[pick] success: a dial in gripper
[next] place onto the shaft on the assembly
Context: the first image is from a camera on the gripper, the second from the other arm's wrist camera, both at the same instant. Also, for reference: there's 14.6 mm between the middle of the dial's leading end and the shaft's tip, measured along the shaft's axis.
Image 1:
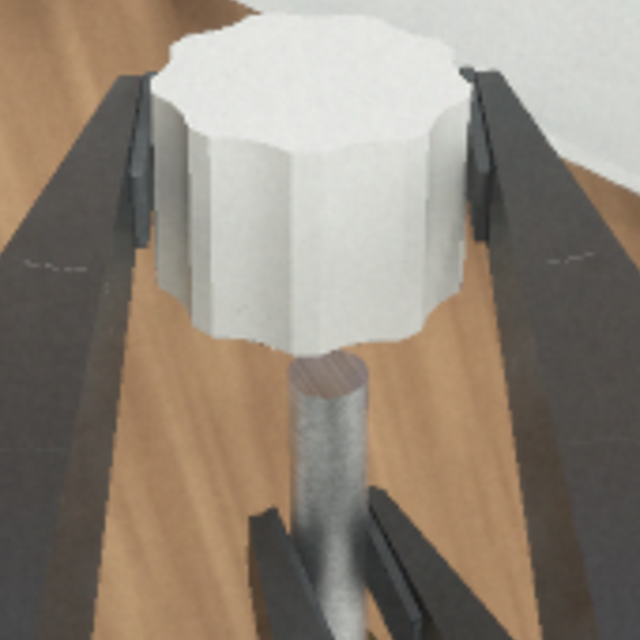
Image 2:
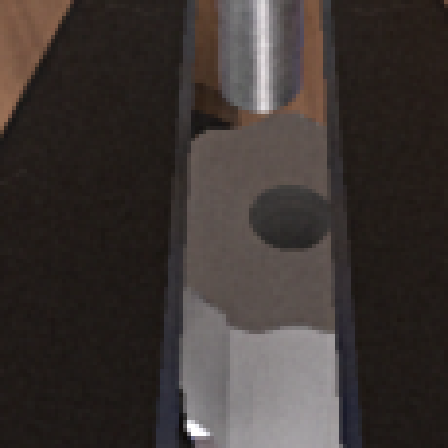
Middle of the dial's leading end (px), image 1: x=309, y=270
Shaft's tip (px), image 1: x=327, y=372
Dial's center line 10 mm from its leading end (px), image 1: x=310, y=174
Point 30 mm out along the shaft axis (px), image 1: x=325, y=102
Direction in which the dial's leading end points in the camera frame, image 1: [-0.01, 0.92, 0.40]
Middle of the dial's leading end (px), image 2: x=290, y=216
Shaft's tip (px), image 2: x=260, y=82
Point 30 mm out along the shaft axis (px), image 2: x=263, y=300
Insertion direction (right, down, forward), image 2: [-0.01, -0.83, -0.56]
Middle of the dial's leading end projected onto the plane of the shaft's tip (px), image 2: x=291, y=105
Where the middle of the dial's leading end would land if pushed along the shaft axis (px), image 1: x=311, y=397
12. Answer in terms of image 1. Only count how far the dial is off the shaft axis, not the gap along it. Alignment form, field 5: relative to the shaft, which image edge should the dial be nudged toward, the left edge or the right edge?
Right edge
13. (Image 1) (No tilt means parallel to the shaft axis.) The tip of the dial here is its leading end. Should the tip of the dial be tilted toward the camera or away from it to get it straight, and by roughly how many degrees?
Away from the camera, 3°
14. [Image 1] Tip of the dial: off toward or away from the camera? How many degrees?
Toward, 3°
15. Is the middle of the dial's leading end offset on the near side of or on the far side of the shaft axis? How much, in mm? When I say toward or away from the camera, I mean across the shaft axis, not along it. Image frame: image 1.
Near side, 3.8 mm
